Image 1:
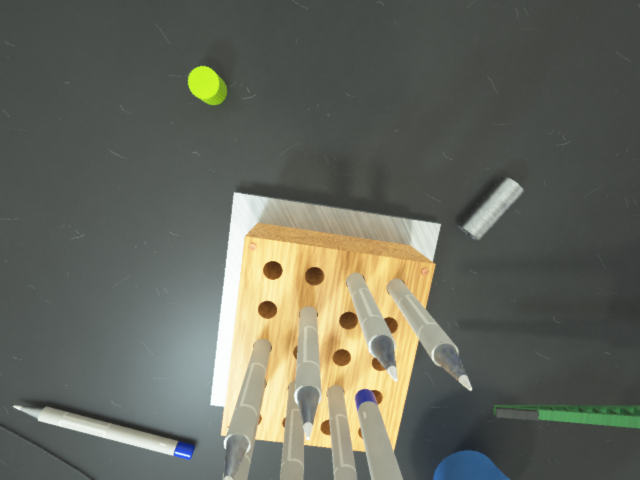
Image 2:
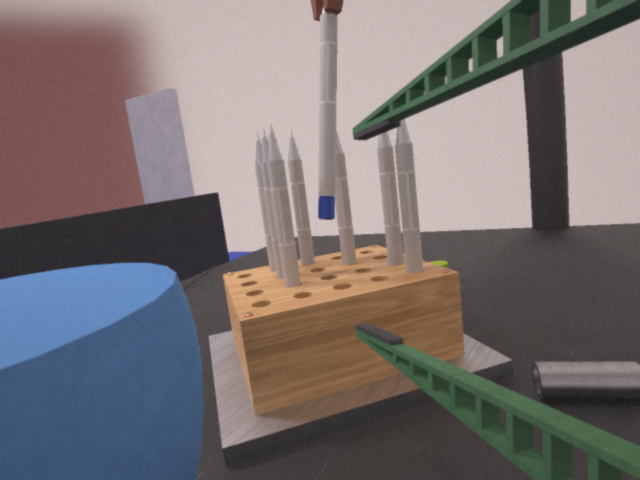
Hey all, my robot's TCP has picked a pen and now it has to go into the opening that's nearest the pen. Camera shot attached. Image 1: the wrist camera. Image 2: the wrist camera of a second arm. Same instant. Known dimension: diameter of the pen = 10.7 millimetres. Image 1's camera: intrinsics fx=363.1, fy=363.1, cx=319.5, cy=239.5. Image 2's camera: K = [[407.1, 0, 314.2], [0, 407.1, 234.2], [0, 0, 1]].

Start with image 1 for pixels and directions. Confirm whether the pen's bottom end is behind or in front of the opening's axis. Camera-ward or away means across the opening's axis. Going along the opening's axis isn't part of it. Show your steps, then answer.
Image 1: leading end at (364, 398), opening at (341, 357)
Image 2: leading end at (326, 219), opening at (328, 277)
Let g be the gap along the axis, d the offset away from image 1's camera, and s the offset to the right in image 1
s ≈ 8.0 mm
In image 1 it looks 21.5 mm out along the axis: 0.49 g + 0.87 d - 0.03 s = 21.5
In image 2 it looks 36.4 mm out along the axis: 0.96 g - 0.16 d - 0.21 s = 36.4
Solving: g = 40.1 mm, d = 2.4 mm
Final answer: behind
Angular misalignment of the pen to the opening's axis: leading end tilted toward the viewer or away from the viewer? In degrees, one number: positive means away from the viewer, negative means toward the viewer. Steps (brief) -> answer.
Leading end at (364, 398)
50 mm back along its center line: (381, 458)
If it were straight, that would be at (384, 478)
The difference has a component of 18.3 px toward the viewer
At about 2.22 px/mm, that's 18.3 / 2.22 = 8.2 mm
Its back end leans asin(8.2 / 50) = 9° that way, so its leading end points away from the viewer
Final answer: 9
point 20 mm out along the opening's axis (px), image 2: (325, 248)
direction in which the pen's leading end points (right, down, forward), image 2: [-0.01, 1.00, 0.07]
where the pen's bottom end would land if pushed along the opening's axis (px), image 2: (333, 280)
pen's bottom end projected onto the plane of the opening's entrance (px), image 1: (355, 358)
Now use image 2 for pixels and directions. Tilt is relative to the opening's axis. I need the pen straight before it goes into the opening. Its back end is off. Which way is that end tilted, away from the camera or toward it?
Away from the camera.
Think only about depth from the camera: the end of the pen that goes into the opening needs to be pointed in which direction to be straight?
Away from the camera
